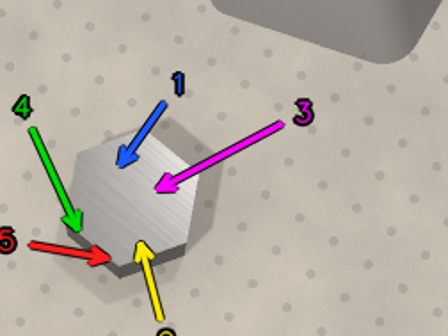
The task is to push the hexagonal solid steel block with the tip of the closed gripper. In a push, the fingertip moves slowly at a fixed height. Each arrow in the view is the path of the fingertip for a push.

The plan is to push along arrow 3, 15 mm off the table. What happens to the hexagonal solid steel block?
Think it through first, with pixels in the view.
The push goes from (280, 124) to (158, 188).
In the view, it goes mostly left.
The center of mass is at (131, 205).
The push's line passes through the center of mass.
Pushing left, through the center of mass, slides it with almost no turn.
Answer: It slides along with almost no turn.
